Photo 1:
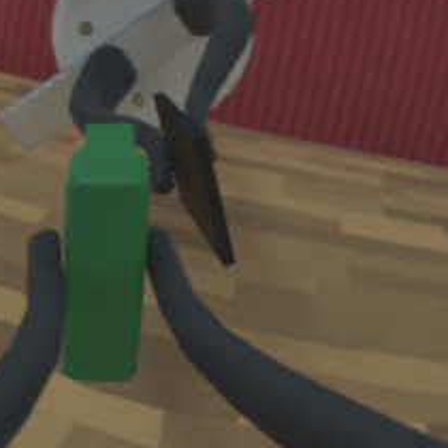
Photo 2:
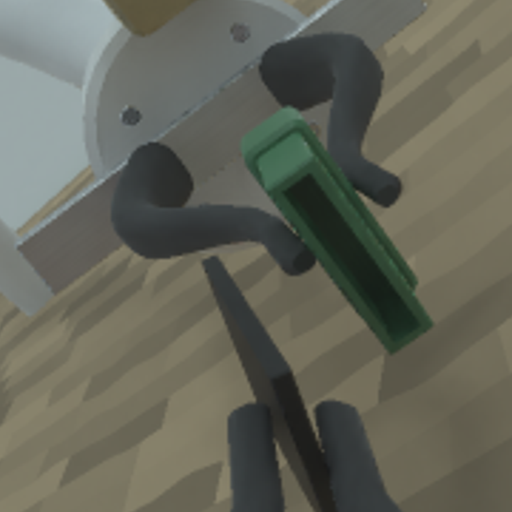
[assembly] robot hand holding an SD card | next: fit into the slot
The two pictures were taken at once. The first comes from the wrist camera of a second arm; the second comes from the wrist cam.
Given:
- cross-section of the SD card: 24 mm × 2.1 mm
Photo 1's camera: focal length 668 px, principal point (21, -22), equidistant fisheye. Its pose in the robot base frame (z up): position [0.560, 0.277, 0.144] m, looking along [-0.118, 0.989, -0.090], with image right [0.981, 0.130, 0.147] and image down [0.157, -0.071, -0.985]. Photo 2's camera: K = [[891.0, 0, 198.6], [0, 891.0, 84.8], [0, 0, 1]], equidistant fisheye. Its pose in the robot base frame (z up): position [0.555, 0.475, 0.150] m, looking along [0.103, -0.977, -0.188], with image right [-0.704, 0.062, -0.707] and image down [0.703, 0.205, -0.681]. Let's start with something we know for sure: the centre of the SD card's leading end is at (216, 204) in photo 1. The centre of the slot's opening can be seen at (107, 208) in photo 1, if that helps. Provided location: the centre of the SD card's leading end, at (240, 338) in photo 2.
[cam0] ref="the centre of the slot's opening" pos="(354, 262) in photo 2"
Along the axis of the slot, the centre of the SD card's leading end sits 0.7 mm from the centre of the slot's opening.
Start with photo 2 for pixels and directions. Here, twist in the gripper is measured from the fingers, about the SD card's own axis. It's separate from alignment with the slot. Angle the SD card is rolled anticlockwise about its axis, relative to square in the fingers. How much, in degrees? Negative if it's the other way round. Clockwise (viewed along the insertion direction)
19.8

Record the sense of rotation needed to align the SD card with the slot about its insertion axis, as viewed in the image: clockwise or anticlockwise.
anticlockwise

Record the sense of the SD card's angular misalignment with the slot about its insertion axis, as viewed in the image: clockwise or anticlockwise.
clockwise

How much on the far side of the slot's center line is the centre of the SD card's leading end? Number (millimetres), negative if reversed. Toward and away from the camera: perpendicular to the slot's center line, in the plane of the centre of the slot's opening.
4.8

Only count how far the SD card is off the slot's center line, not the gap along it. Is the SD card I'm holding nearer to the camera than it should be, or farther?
It's farther than it should be.

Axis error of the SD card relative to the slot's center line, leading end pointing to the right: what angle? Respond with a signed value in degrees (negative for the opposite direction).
-9.3

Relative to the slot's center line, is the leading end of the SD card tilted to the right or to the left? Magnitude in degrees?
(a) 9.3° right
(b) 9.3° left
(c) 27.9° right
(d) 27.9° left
b

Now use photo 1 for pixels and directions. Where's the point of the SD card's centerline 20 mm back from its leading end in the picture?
(185, 165)

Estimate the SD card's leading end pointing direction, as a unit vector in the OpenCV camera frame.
[0.01, 0.04, -1.00]

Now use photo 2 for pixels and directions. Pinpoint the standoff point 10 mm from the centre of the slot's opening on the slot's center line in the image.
(371, 293)

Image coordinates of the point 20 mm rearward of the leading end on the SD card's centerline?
(283, 414)

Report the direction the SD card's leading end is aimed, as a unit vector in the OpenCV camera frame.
[-0.19, -0.14, 0.97]

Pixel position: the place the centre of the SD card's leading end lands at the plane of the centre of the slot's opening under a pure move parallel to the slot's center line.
(239, 336)

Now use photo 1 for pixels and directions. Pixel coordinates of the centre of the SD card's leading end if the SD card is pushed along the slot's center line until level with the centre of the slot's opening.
(216, 206)
